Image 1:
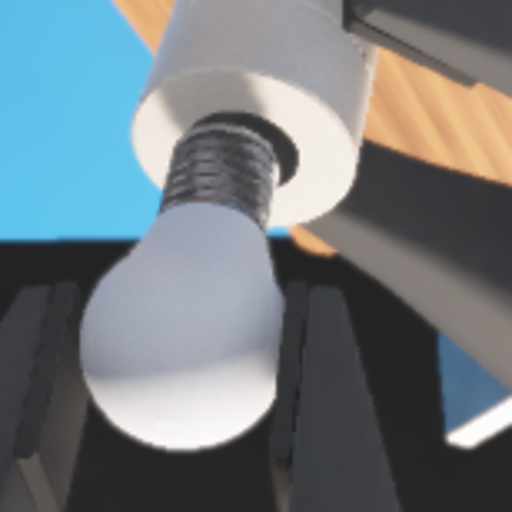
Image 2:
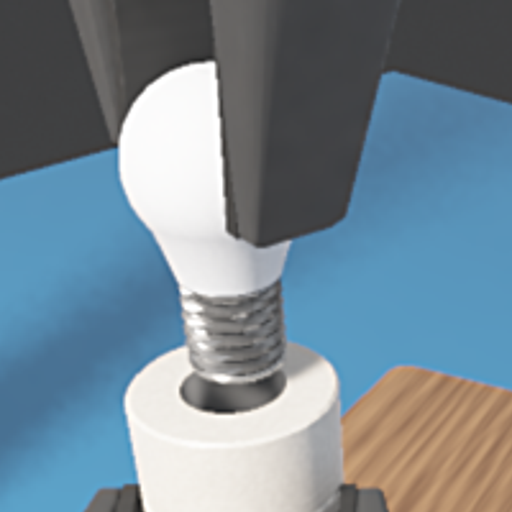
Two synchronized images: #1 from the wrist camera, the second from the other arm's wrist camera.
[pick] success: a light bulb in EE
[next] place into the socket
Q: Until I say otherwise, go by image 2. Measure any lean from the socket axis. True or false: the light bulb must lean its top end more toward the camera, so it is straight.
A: False
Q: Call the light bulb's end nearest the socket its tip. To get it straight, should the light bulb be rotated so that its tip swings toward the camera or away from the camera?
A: Toward the camera
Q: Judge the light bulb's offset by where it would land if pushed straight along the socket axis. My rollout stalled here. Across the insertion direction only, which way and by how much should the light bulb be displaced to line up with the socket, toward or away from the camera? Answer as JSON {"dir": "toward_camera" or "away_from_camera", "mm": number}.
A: {"dir": "toward_camera", "mm": 1.7}
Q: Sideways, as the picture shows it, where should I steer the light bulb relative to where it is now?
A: Further left
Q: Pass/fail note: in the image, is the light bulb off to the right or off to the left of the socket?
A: Off to the right
